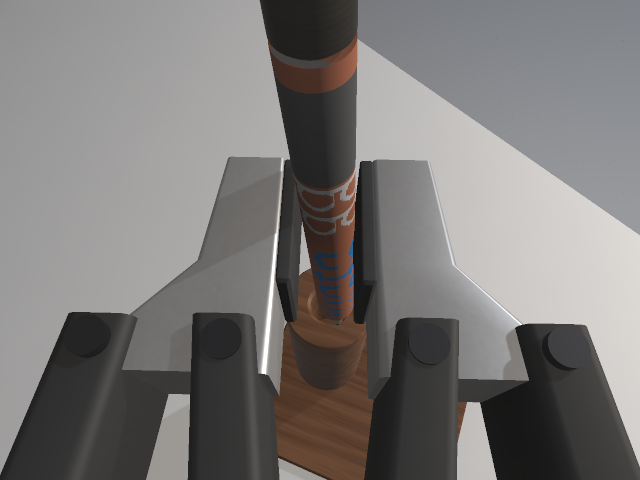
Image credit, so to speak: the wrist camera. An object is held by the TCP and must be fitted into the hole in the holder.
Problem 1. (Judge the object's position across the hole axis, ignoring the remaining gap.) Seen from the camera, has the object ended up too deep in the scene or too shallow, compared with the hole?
Too shallow
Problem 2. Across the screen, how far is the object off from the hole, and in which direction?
2.8 mm to the right
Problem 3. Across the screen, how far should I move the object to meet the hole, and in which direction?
2.8 mm to the left
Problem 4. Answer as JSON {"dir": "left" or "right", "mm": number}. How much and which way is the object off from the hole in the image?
{"dir": "right", "mm": 2.8}
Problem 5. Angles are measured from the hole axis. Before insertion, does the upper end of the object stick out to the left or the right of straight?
left
